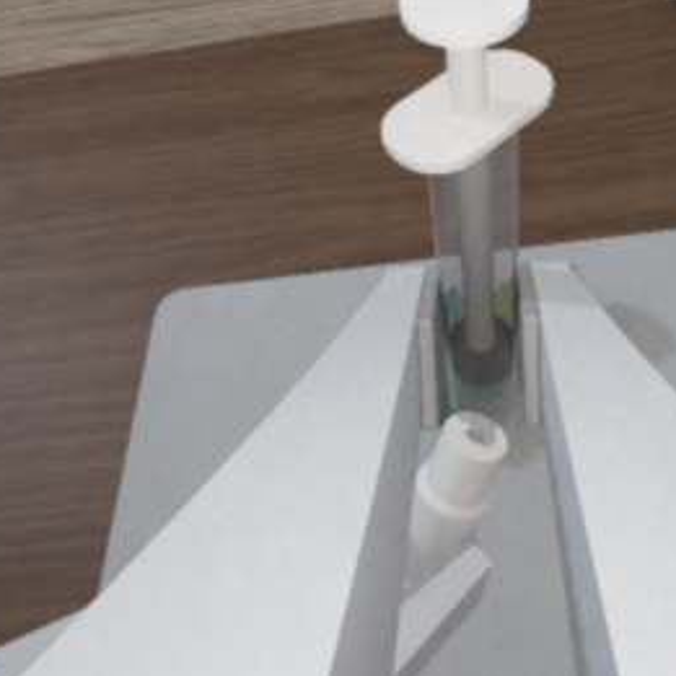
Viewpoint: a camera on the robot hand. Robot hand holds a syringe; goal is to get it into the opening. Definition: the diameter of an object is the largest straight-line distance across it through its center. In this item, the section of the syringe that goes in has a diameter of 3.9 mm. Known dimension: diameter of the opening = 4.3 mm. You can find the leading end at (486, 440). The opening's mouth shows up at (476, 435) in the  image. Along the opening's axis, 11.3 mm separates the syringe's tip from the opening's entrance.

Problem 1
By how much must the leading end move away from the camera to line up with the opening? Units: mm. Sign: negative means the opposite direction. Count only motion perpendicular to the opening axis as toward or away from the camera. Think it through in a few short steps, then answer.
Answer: Leading end at (486, 440), opening at (476, 435)
Gap along the axis ≈ 11.3 mm
Pushed straight in, it lands at (466, 483)
Its miss has a component of 47.4 px closer to the camera
Scale that way ≈ 3.42 px/mm
Offset = 47.4 / 3.42 = 13.9 mm
Answer: 13.9

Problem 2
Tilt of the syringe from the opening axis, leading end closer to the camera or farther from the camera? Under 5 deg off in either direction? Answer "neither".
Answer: Farther

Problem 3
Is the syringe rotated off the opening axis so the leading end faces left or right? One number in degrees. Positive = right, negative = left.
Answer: 13
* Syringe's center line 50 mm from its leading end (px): (477, 274)
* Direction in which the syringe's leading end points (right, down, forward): [0.03, 0.70, 0.71]
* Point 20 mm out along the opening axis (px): (509, 361)
